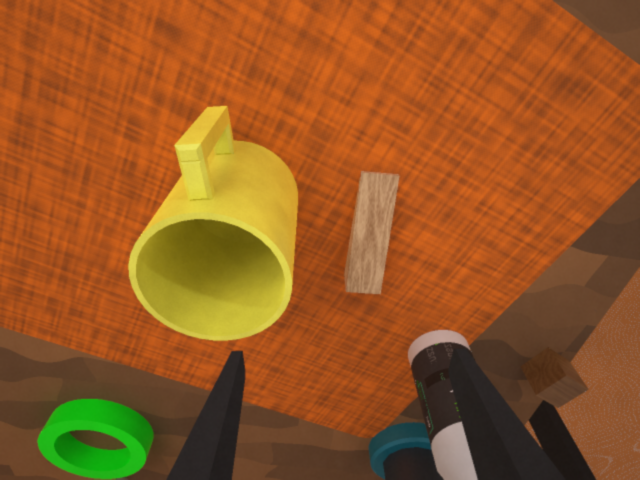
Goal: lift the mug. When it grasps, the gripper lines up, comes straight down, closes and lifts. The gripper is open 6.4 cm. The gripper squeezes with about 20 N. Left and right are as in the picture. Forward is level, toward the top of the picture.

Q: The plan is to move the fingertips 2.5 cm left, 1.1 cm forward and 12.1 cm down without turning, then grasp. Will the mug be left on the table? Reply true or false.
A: true

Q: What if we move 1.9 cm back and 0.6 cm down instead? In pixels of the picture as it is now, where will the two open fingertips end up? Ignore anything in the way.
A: (252, 384) and (436, 382)

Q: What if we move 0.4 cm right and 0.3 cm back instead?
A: (257, 367) and (461, 365)

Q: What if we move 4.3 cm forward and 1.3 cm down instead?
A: (235, 217) and (463, 216)

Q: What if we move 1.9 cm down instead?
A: (252, 318) and (435, 316)
